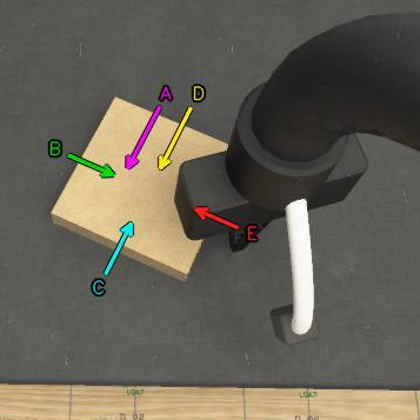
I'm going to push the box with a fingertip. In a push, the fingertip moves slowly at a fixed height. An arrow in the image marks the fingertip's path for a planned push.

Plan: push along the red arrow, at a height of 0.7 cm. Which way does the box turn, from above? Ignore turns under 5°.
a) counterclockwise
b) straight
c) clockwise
b
